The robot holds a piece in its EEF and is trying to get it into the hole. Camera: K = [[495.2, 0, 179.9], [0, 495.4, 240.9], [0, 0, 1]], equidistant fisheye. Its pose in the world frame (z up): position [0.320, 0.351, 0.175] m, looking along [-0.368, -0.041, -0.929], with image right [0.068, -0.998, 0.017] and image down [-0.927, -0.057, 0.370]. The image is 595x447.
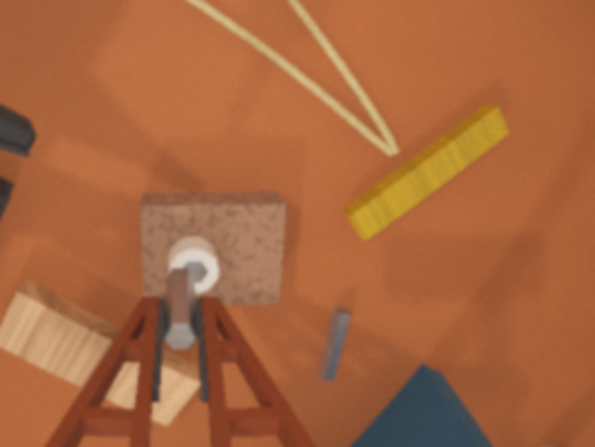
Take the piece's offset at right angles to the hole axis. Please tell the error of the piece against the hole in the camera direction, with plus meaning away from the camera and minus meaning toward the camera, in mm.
-2.2 mm
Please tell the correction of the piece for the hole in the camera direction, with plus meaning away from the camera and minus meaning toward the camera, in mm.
+2.2 mm
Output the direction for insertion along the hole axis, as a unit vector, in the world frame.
[0.00, 0.00, -1.00]
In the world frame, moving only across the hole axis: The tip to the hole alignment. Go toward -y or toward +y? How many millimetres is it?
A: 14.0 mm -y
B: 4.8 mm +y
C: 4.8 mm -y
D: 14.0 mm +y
C
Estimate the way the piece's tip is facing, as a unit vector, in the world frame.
[0.02, -0.02, -1.00]
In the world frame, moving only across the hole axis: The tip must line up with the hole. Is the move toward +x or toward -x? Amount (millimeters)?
1.5 mm -x
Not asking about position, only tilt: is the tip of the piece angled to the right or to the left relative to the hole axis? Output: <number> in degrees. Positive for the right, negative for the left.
1
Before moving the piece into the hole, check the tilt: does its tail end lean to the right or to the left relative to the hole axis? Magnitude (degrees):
1° left
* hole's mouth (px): (194, 272)
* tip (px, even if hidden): (180, 277)
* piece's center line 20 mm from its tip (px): (180, 310)
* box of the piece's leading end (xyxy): [168, 268, 191, 286]
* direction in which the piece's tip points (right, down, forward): [0.00, -0.38, 0.92]
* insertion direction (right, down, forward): [-0.02, -0.37, 0.93]
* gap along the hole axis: 7.7 mm
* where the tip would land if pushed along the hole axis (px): (180, 267)
